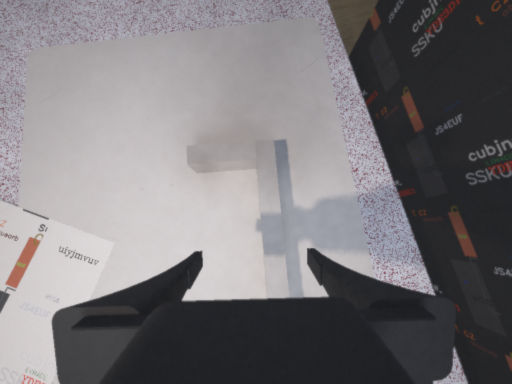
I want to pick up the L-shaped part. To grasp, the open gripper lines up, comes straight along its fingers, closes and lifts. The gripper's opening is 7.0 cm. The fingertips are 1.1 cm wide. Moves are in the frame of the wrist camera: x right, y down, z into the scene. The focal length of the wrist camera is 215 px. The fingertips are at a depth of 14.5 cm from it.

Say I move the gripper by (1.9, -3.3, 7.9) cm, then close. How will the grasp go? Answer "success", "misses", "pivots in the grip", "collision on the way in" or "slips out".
success

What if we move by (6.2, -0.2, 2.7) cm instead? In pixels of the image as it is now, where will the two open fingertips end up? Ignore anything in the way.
(288, 245) and (376, 242)

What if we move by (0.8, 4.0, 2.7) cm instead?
(220, 297) and (308, 295)

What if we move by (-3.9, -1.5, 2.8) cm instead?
(162, 229) and (249, 227)

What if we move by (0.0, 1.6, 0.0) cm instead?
(202, 282) and (306, 279)
